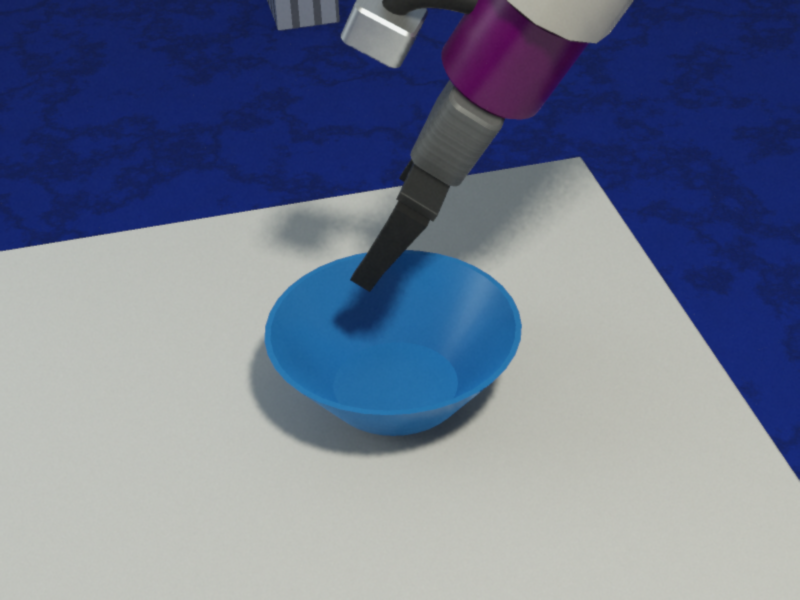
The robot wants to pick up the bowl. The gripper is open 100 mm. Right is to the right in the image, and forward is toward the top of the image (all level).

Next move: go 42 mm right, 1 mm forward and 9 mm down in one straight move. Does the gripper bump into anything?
No.
